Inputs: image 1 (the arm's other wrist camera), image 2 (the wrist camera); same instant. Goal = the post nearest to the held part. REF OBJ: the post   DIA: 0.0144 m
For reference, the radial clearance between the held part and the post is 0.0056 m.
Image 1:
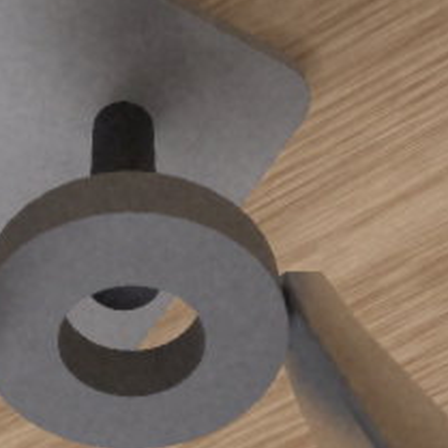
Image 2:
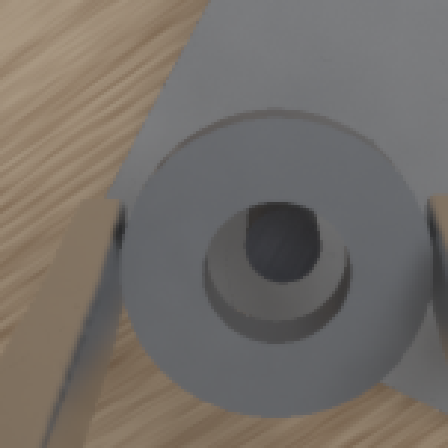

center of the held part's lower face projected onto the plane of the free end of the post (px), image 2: (276, 248)
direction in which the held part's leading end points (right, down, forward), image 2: [0.01, -0.10, 1.00]
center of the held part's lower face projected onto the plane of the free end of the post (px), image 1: (130, 279)
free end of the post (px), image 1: (123, 281)
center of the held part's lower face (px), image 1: (131, 298)
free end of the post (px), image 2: (283, 246)
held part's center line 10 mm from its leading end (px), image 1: (131, 334)

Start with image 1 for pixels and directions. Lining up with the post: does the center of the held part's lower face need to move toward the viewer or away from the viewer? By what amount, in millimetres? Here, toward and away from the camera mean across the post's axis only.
away, 0.3 mm
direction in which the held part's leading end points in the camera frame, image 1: [-0.08, -0.59, 0.81]
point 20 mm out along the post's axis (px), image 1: (124, 353)

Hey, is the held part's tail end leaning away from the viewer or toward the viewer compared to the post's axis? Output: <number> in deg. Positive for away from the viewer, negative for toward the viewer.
0
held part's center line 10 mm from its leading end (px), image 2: (276, 270)
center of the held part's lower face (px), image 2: (276, 255)

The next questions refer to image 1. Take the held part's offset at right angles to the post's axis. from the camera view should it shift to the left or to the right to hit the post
to the left
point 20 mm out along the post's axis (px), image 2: (284, 275)
